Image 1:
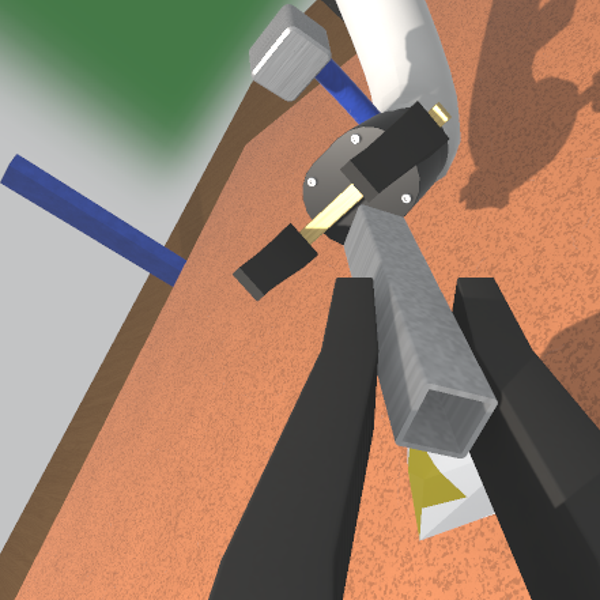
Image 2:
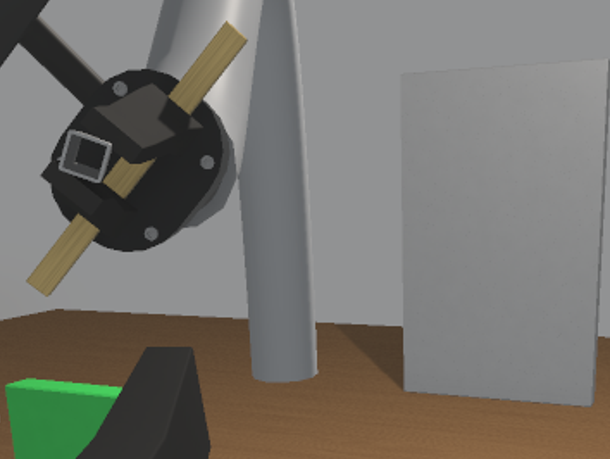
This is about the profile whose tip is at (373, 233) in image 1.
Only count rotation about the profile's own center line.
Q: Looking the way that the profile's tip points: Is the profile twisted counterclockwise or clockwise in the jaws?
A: clockwise
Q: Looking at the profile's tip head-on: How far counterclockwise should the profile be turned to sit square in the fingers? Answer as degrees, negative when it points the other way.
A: -20
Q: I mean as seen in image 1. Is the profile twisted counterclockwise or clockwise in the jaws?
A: clockwise
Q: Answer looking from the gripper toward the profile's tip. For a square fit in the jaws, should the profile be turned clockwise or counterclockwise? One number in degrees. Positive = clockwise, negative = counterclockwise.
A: -20
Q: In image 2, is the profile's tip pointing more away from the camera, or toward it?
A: toward
